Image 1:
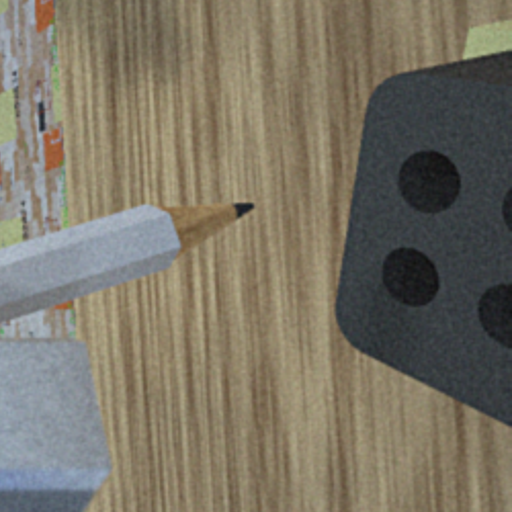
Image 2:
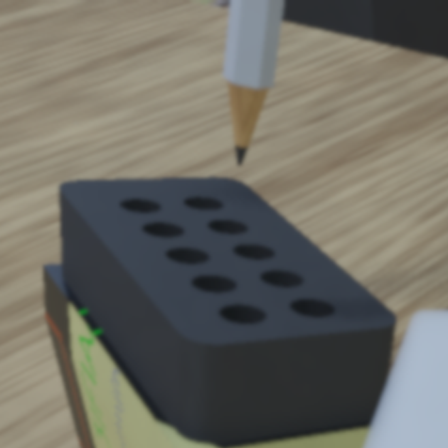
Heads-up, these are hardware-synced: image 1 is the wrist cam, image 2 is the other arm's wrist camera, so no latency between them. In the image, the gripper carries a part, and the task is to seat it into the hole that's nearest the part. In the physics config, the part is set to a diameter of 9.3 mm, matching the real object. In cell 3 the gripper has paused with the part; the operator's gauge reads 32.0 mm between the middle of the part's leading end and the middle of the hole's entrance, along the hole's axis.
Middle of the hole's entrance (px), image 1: [428, 182]
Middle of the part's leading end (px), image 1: [252, 205]
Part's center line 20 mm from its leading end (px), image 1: [132, 244]
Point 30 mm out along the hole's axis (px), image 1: [268, 223]
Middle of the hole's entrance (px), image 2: [242, 314]
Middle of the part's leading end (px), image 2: [239, 165]
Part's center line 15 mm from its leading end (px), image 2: [248, 85]
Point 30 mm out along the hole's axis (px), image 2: [249, 173]
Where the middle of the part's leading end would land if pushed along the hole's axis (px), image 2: [232, 317]
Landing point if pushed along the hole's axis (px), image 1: [423, 162]

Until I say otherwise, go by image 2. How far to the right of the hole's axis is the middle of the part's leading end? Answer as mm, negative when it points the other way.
-2.1

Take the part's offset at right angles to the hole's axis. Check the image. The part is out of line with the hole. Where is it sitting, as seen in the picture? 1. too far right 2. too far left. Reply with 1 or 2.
2

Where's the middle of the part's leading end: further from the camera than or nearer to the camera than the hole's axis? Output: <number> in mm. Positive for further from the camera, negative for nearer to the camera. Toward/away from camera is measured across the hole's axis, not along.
-2.2

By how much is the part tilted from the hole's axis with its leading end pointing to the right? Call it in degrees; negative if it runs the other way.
-3.4
